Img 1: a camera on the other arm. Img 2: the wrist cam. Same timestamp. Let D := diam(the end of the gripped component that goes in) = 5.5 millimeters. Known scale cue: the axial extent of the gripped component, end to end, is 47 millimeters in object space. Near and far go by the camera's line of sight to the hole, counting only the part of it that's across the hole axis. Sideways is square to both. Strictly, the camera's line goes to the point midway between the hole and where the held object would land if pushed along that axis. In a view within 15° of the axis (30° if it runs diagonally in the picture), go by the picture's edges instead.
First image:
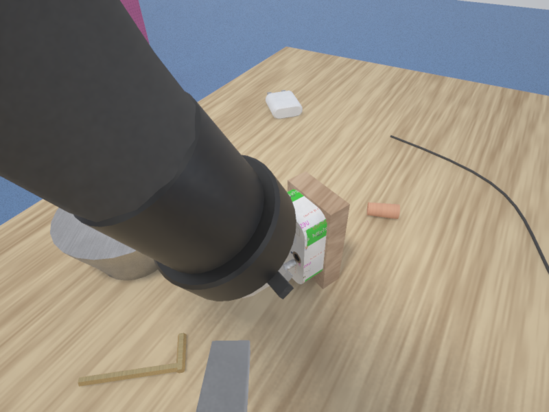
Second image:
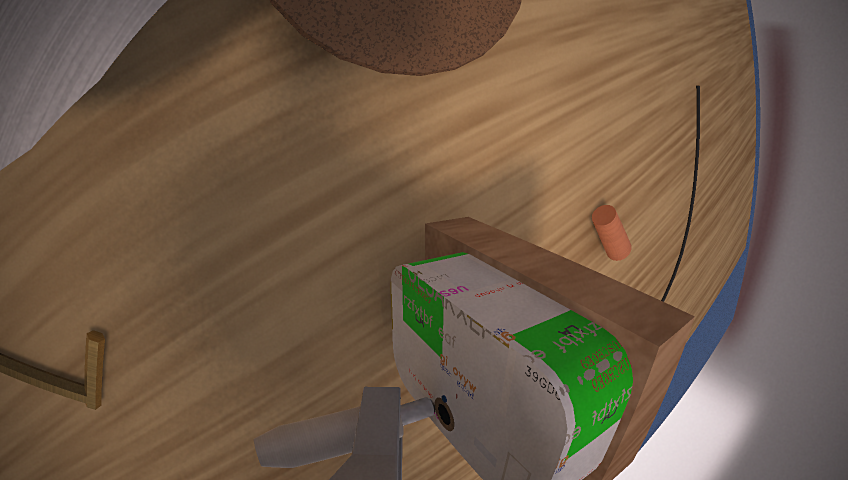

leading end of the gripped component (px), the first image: x=295, y=261
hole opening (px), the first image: x=296, y=257
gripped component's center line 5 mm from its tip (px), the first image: x=289, y=264
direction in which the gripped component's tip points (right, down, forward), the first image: [0.83, -0.42, 0.38]
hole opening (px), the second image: x=444, y=414
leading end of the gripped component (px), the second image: x=431, y=405
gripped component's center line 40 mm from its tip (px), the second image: x=285, y=446
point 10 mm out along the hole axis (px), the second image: x=410, y=427
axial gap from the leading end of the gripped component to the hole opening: 1.3 mm
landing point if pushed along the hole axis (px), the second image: x=435, y=403
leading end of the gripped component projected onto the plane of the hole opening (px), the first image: x=296, y=260
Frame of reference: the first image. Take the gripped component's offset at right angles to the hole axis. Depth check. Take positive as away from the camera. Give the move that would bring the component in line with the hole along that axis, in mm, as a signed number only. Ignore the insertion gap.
-3.9
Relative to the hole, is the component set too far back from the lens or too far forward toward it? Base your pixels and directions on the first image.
Too far back from the lens, 3.9 mm.
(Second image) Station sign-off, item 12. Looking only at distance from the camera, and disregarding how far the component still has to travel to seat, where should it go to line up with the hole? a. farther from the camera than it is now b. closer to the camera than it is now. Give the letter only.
b
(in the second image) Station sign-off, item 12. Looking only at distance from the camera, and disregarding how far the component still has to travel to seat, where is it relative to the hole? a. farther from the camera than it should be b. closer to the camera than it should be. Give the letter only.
a
